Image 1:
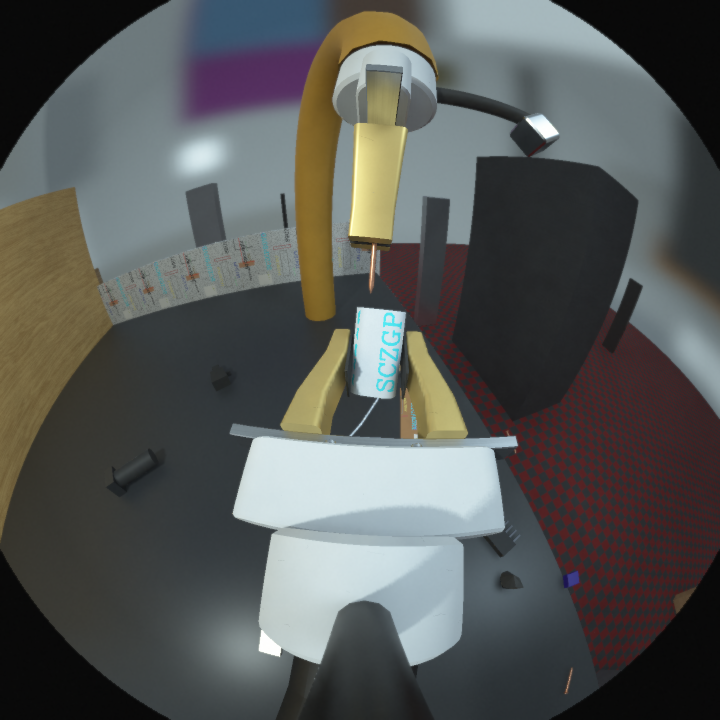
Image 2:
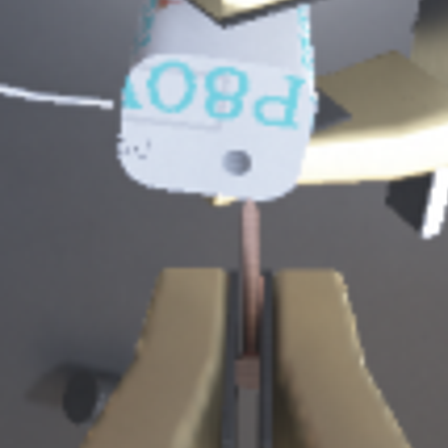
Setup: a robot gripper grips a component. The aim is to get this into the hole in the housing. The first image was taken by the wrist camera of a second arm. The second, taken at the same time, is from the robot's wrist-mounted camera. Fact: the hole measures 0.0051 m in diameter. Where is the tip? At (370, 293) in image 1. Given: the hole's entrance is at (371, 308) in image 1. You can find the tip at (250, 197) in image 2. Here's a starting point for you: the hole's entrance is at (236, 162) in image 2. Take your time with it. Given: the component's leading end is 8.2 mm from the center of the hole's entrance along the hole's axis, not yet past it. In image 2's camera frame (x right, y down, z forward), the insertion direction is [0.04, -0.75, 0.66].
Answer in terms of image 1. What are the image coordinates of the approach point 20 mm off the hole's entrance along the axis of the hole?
(374, 272)

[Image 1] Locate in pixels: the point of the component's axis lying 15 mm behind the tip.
(372, 266)

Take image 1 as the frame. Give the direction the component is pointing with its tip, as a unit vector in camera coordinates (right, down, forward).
[-0.08, 0.97, 0.21]

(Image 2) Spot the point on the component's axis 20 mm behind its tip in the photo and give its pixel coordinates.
(251, 280)

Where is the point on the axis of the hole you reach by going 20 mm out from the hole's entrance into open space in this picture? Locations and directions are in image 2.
(234, 237)

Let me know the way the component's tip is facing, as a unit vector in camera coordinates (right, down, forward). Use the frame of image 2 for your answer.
[0.03, -0.76, 0.65]

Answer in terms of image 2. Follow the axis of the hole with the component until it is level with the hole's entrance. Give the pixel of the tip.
(250, 168)

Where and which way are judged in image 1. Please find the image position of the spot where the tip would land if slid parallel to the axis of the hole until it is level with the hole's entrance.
(369, 308)

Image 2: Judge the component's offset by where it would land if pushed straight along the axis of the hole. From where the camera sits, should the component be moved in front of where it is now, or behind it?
in front

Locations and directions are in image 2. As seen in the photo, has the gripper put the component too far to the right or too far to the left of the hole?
It has put it too far to the right.

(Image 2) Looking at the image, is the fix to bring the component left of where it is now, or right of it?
The fix is to bring it left.

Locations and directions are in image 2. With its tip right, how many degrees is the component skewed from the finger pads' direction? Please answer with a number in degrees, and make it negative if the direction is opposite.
-1
